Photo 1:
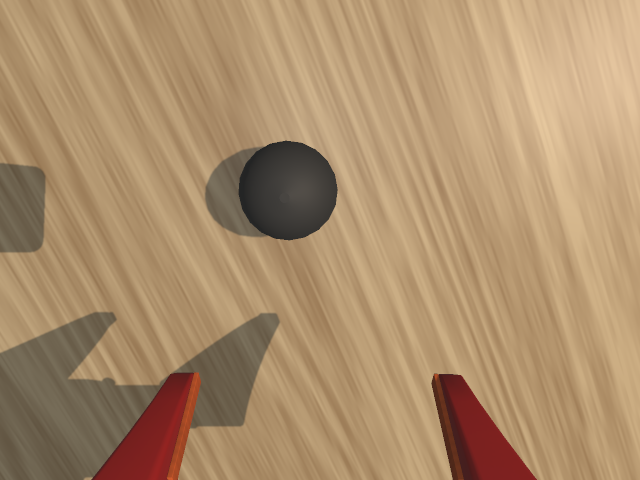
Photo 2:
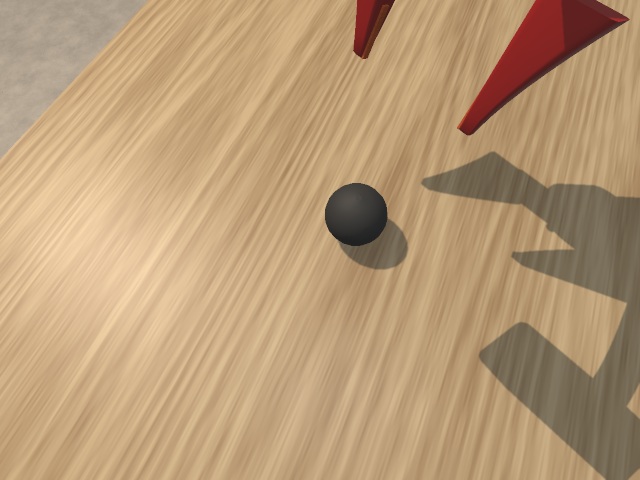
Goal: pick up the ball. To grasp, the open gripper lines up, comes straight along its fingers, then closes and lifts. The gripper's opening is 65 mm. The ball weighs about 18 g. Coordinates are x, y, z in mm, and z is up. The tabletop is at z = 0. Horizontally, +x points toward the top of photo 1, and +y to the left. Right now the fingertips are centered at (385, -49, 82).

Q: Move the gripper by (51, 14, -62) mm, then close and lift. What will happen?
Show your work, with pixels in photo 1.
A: Open fingertips: (198, 173) and (365, 175)
Their height above the table: 20 mm
Way in: clear.
The fingers overlap it by 21 mm from their tips.
Width at the pads: 37 mm
Once gripped, the pads press on it about 10° from head-on.
Weight: about 18 g
Center of mass: (288, 191)
The pads can hold that.
Answer: It's held firmly, and lifts cleanly.
